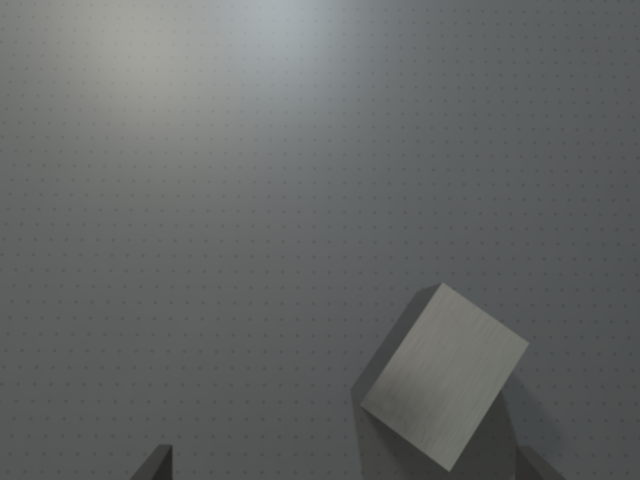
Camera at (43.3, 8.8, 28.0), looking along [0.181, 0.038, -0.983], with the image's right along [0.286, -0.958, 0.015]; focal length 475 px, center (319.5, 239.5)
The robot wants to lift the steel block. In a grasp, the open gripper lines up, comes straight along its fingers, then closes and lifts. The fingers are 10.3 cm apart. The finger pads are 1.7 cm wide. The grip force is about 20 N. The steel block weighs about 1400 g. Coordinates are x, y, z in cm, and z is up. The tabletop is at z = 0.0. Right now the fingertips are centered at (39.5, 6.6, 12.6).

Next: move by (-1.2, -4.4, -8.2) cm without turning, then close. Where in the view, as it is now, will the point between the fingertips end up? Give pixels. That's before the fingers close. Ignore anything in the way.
(417, 475)

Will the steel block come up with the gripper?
No.

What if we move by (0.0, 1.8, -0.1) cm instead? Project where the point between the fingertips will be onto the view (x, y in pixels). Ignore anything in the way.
(288, 453)

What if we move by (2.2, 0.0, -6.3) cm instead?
(348, 378)

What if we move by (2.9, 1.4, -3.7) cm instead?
(325, 355)

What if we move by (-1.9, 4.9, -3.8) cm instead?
(198, 455)

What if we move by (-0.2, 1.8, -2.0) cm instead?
(288, 443)
